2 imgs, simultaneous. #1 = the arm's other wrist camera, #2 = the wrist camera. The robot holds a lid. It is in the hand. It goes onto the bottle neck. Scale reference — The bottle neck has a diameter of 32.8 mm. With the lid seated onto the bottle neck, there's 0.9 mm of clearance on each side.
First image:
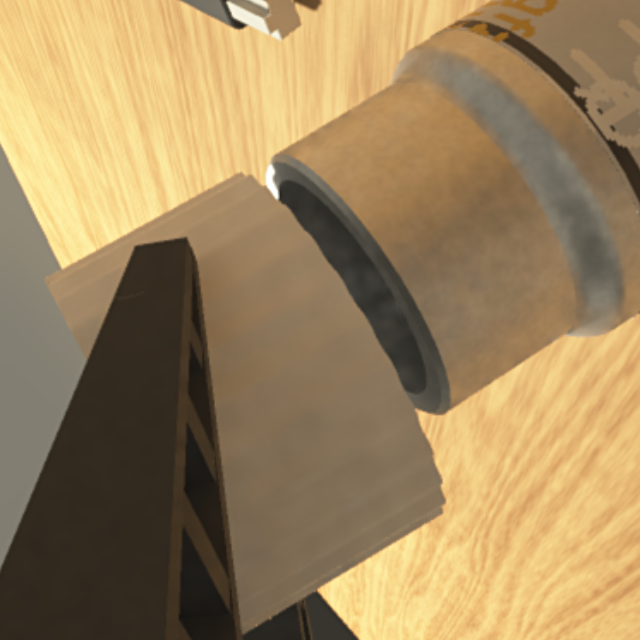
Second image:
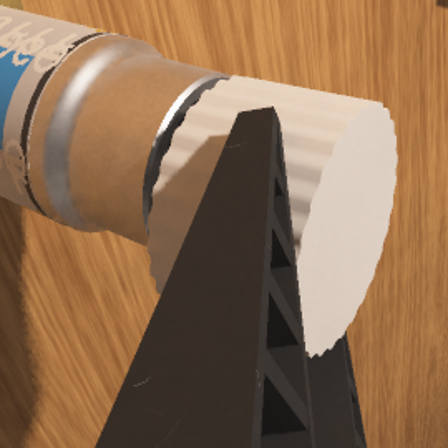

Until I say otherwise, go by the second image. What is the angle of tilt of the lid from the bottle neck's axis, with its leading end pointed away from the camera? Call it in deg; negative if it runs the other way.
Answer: -1

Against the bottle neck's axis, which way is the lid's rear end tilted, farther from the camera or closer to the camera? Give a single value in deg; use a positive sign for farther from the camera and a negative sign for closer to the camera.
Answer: 1

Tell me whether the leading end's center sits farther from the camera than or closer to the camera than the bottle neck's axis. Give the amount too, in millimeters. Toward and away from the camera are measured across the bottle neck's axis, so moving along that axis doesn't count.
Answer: closer, 2.0 mm
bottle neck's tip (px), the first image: [348, 286]
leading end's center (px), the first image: [330, 339]
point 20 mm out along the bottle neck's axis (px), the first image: [192, 384]
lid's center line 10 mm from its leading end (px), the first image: [248, 386]
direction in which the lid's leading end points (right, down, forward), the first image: [0.88, -0.47, 0.12]
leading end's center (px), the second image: [219, 195]
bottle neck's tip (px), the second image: [205, 167]
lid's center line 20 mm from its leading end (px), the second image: [330, 226]
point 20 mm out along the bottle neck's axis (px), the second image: [309, 200]
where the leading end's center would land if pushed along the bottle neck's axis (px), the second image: [193, 186]
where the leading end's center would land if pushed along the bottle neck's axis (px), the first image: [371, 313]

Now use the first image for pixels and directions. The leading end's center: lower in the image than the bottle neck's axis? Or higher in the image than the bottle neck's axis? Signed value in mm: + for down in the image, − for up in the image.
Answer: 3.7
